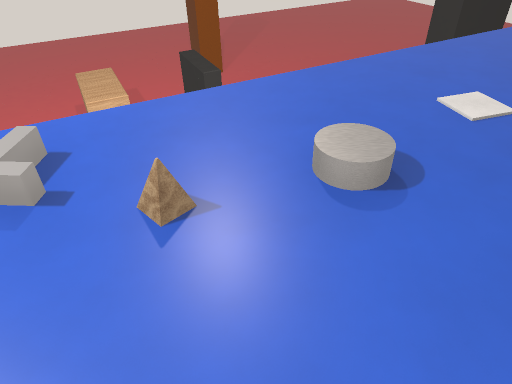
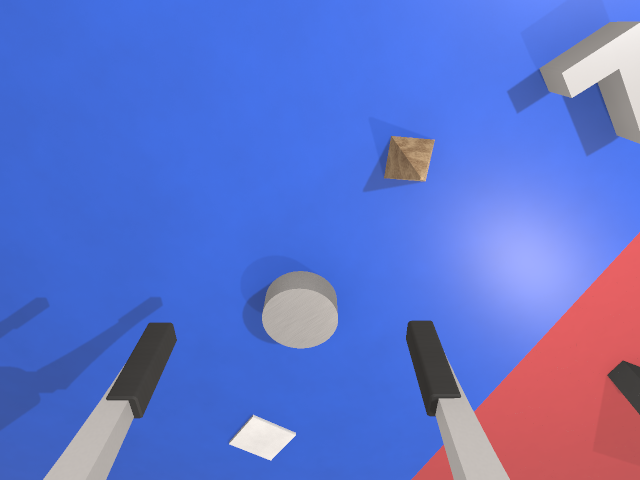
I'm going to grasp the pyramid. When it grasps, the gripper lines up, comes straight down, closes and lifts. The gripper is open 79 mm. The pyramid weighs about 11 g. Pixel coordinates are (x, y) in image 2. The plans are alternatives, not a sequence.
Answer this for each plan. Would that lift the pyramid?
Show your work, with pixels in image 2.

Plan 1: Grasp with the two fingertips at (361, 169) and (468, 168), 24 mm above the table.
Way in: clear.
The fingers overlap it by 21 mm from their tips.
Width at the pads: 16 mm
Once gripped, the pads press on it about 20° from head-on.
Weight: about 11 g
Center of mass: (411, 164), 0 mm horizontally from the middle of where it's gripped
The pads can hold that.
Answer: Yes.

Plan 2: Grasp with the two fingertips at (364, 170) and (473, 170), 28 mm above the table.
Way in: clear.
The fingers overlap it by 17 mm from their tips.
Width at the pads: 13 mm
Once gripped, the pads press on it about 20° from head-on.
Weight: about 11 g
Center of mass: (411, 164), 0 mm horizontally from the middle of where it's gripped
The pads can hold that.
Answer: Yes.

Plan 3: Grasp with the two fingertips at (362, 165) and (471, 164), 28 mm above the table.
Way in: clear.
The fingers overlap it by 17 mm from their tips.
Width at the pads: 13 mm
Once gripped, the pads press on it about 20° from head-on.
Weight: about 11 g
Center of mass: (411, 164), 4 mm horizontally from the middle of where it's gripped
The pads can hold that.
Answer: Yes.
